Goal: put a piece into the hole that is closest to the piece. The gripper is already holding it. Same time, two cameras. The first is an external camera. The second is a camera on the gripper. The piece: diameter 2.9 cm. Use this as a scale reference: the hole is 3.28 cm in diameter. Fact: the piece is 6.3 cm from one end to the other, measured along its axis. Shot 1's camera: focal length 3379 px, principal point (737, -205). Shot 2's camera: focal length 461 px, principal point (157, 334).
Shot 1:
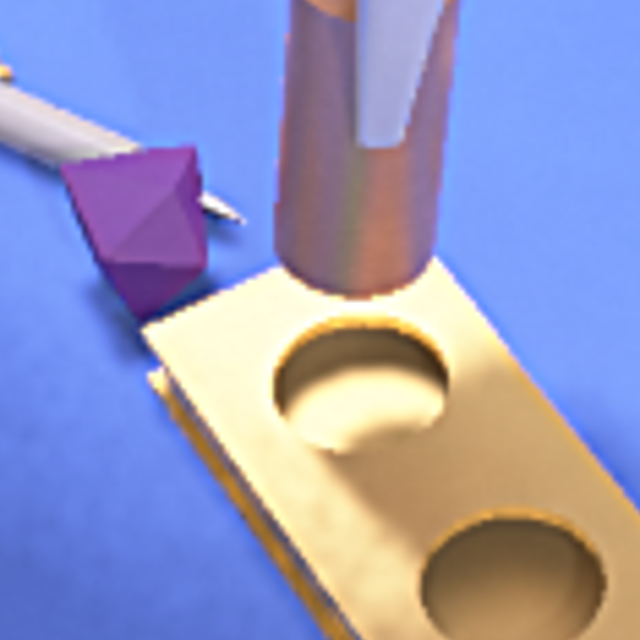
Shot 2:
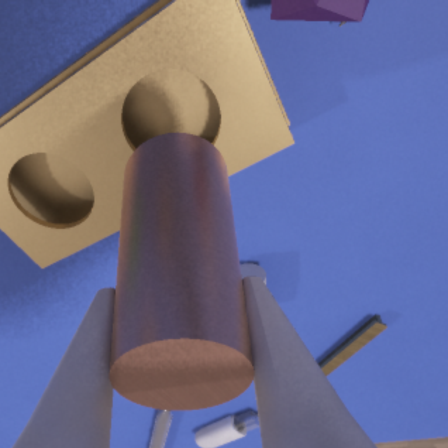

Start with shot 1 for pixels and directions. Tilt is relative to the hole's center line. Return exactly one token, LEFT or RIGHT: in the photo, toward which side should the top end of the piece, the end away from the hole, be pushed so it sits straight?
LEFT
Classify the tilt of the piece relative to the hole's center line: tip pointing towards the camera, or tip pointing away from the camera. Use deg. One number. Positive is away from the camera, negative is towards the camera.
-3
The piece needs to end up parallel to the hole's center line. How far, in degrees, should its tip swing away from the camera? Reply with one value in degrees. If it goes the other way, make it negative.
3
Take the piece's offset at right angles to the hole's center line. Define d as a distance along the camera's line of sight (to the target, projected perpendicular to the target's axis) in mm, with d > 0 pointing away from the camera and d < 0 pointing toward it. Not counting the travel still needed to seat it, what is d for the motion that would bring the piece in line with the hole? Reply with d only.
-3.2
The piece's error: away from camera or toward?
Away from the camera.
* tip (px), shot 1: (354, 242)
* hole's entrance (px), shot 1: (360, 381)
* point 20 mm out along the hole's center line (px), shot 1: (357, 309)
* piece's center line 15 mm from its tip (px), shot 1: (359, 180)
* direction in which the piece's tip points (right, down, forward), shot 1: [-0.13, 0.80, 0.59]
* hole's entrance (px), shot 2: (170, 122)
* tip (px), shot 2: (175, 180)
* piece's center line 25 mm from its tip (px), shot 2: (177, 244)
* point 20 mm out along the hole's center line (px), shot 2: (167, 154)
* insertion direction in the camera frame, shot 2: [0.07, -0.76, 0.64]
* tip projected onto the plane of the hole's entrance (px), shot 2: (180, 122)
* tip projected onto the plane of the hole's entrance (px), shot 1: (360, 367)
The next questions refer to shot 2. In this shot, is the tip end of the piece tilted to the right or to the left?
It's tilted to the left.
